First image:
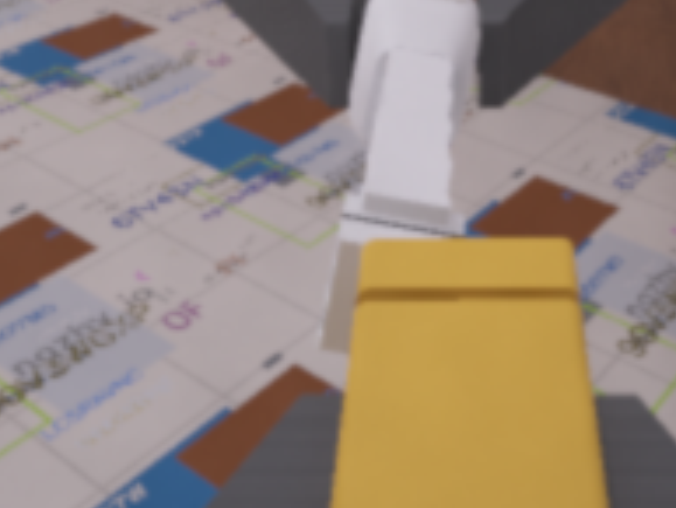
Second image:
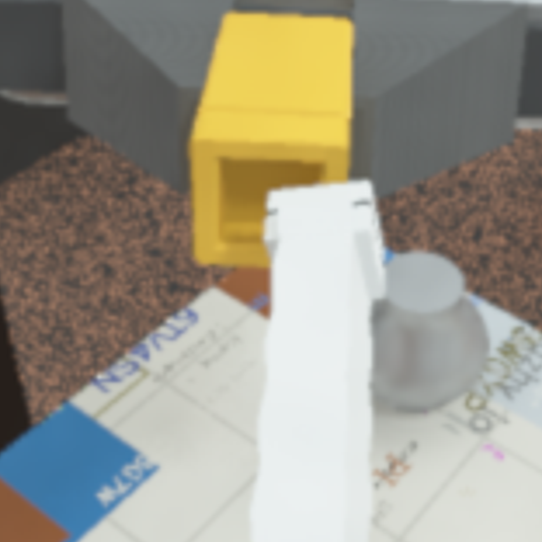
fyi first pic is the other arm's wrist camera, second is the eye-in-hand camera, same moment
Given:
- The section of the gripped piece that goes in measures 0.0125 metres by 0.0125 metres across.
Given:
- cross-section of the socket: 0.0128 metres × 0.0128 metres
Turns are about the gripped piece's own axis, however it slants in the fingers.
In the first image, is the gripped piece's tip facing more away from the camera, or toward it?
Toward
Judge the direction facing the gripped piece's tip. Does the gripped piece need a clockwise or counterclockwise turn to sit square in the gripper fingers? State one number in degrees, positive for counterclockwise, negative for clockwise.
11.7
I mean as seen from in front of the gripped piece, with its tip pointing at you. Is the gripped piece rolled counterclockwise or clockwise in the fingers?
Clockwise
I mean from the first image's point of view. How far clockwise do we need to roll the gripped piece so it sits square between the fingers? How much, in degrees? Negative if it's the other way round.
-11.7
